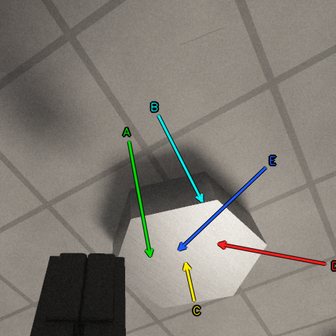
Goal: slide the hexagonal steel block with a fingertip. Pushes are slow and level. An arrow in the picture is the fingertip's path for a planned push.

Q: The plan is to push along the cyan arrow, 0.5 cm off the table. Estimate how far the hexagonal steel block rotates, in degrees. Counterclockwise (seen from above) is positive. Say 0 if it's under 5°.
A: -21
